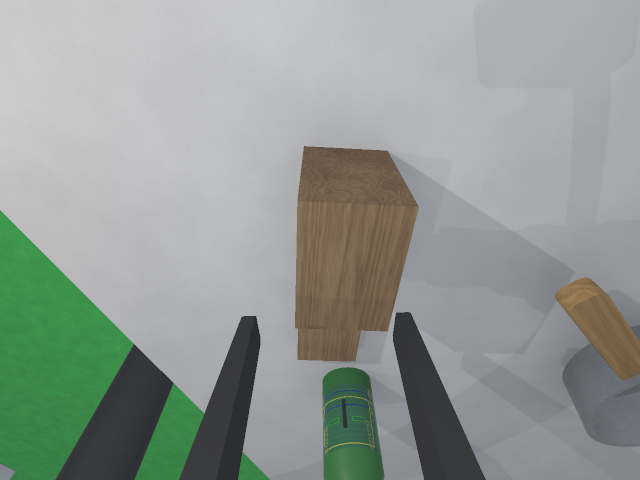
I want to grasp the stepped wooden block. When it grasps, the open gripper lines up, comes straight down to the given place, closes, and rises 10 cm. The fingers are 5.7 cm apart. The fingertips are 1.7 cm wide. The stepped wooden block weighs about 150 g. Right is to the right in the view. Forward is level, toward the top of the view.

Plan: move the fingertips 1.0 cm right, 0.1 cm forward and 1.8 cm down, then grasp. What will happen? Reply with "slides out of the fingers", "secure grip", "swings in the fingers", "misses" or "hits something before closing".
secure grip
